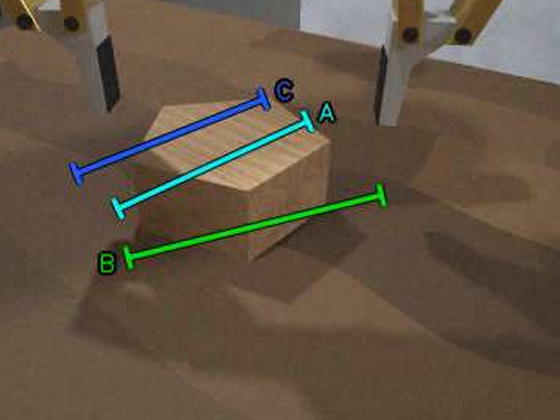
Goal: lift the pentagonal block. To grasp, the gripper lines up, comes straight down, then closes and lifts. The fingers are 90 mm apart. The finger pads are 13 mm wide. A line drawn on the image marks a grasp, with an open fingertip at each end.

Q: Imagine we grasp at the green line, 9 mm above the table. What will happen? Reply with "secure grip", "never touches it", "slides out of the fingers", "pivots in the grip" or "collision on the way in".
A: slides out of the fingers
